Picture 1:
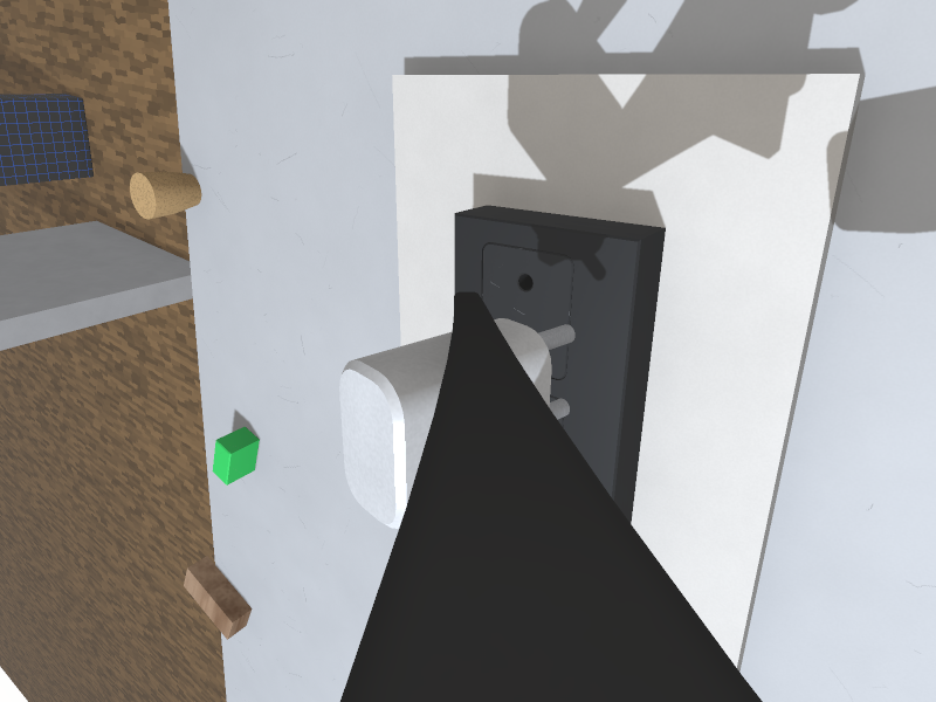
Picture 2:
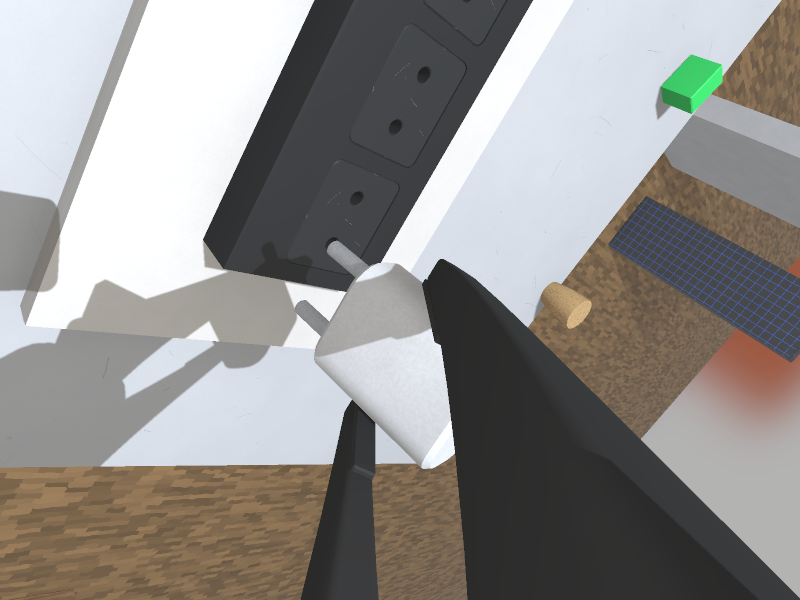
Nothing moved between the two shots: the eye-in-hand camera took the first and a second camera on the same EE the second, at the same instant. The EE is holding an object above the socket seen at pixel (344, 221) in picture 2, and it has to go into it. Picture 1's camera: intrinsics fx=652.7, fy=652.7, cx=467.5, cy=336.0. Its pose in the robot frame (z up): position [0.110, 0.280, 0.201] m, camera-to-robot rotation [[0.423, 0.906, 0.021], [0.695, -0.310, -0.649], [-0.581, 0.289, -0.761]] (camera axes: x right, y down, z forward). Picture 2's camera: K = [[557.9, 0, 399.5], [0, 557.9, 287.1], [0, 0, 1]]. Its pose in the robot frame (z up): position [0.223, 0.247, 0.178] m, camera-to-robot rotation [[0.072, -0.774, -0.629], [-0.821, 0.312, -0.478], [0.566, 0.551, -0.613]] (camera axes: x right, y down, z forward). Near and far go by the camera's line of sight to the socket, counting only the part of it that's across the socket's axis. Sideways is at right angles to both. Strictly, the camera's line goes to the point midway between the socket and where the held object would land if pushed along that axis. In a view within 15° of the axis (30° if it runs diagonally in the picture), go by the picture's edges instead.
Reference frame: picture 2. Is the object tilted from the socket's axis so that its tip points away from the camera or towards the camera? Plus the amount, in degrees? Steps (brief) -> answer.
If it were straight, the object would be seen about 45° from end-on
It's seen about 58° from end-on
Its back end leans 58 - 45 = 13° away from the camera, so its tip points towards the camera
Final answer: Towards, 13°
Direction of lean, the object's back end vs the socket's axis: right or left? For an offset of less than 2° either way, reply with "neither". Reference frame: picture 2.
Right
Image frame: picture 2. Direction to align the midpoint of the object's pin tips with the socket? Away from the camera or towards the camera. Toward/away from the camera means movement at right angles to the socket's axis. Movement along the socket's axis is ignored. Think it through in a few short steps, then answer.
Picture 2: tip at [315, 276], socket at [344, 221]
Picture 1: tip at [566, 370], socket at [523, 311]
Let g be the gap along the axis, d the offset away from picture 2's camera, and s the offset to the right in picture 2
s ≈ -18.0 mm
In picture 2 it looks 4.4 mm out along the axis: 0.69 g + 0.72 d + 0.05 s = 4.4
In picture 1 it looks 17.2 mm across the axis (down is positive): -0.84 d + 0.54 s = 17.2
Solving: g = 41.1 mm, d = -32.0 mm
Final answer: Away
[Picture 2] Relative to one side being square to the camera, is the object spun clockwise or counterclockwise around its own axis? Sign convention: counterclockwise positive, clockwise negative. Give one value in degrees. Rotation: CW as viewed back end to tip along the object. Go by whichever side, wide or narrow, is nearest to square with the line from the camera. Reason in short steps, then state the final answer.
Across its tip, its midline runs from [296, 311] to [335, 239]
Square to the camera, that would run from [286, 309] to [344, 244]
So it's rolled about 24° counterclockwise
Final answer: 24
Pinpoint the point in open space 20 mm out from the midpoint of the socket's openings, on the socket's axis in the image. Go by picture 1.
[488, 328]
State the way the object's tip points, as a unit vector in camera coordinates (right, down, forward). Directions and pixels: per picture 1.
[0.76, -0.22, 0.61]
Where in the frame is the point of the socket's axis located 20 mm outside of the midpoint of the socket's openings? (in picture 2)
[374, 250]
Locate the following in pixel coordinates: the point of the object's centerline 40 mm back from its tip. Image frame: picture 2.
[423, 372]
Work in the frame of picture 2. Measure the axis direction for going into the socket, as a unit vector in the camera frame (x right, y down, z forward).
[-0.57, -0.55, 0.61]
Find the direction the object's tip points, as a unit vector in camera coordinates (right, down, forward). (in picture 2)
[-0.70, -0.57, 0.42]
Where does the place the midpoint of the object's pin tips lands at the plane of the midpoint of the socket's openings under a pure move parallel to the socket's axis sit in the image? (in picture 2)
[253, 205]
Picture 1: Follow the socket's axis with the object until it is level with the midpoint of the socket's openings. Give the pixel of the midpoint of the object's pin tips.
[633, 323]
